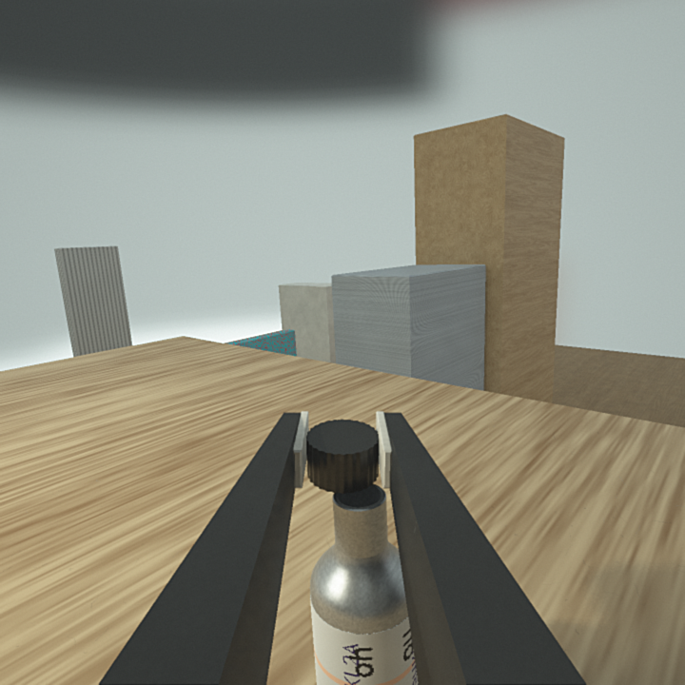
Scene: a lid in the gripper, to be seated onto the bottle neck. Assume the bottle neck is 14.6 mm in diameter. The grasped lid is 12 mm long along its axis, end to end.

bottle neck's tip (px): x=359, y=494
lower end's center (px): x=342, y=472
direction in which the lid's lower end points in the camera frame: [0.00, 0.96, 0.29]
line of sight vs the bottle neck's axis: 59.5 deg
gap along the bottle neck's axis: 2.3 mm
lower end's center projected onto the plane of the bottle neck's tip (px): x=343, y=479
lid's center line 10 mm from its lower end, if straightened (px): x=341, y=439
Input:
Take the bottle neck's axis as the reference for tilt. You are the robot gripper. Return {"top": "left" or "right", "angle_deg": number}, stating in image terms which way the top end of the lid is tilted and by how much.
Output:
{"top": "right", "angle_deg": 2.6}
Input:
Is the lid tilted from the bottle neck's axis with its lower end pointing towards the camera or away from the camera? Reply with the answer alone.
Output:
away
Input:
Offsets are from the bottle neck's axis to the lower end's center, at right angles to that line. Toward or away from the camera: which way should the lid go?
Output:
Toward the camera
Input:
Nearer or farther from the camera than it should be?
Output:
farther
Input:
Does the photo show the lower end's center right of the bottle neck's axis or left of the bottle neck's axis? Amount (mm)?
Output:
left, 4.2 mm
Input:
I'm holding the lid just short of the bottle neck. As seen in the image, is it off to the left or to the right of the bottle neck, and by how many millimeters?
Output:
To the left, 4.2 mm
